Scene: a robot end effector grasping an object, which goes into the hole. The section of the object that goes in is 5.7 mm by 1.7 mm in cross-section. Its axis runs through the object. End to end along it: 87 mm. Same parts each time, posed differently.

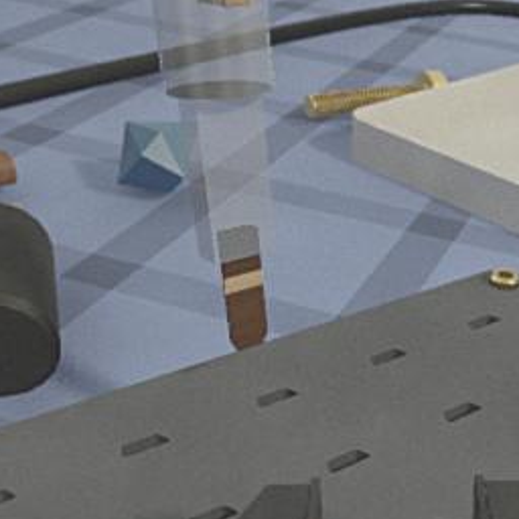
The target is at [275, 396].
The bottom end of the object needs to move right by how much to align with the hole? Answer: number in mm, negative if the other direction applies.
3.6

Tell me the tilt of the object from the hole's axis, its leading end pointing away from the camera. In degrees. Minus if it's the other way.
-8

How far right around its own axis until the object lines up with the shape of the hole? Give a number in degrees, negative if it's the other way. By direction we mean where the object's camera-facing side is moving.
0
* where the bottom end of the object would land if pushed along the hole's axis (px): [249, 392]

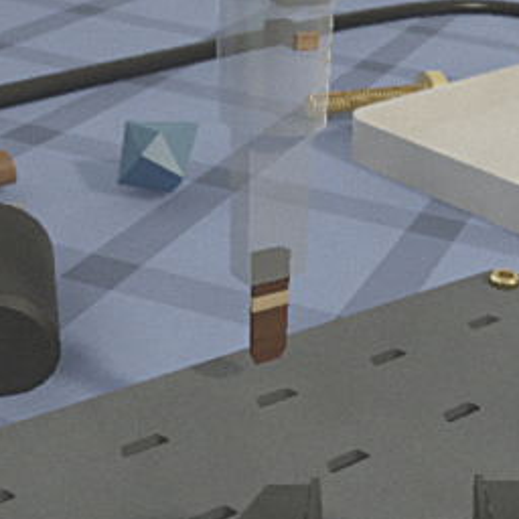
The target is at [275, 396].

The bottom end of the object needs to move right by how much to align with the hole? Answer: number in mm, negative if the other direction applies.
1.3

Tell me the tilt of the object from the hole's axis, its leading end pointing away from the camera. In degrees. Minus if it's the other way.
-2

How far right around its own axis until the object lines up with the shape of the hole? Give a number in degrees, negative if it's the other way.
-1
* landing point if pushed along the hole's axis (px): [266, 389]

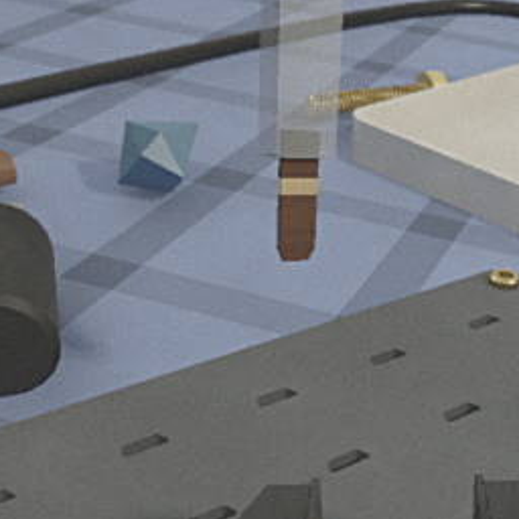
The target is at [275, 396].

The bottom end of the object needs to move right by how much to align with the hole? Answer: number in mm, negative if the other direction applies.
-2.3

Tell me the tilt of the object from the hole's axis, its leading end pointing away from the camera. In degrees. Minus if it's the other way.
-16

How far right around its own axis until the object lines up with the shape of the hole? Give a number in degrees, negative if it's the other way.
1
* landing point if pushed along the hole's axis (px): [292, 378]

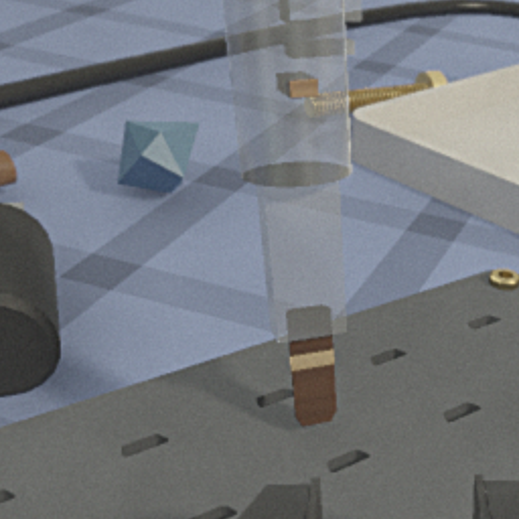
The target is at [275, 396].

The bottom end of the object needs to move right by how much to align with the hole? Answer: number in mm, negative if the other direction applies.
-5.5

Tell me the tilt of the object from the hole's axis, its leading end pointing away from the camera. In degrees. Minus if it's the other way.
-8

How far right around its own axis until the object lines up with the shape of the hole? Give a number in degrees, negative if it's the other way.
19
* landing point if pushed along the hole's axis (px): [315, 431]
